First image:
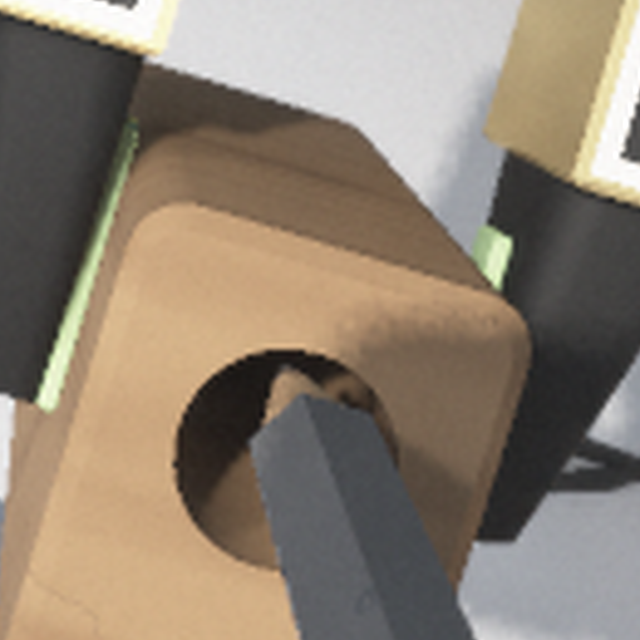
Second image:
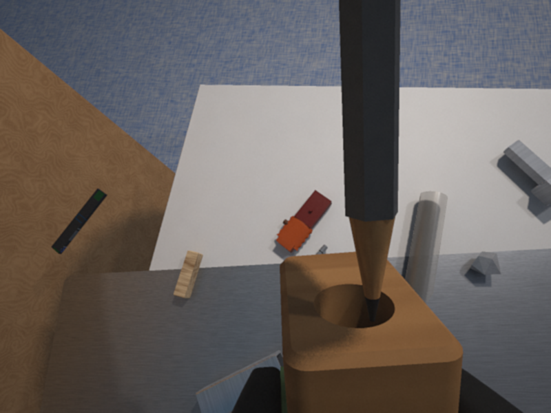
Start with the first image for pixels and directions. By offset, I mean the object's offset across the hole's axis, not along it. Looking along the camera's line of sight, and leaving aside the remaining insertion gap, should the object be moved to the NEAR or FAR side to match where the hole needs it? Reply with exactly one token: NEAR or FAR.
FAR
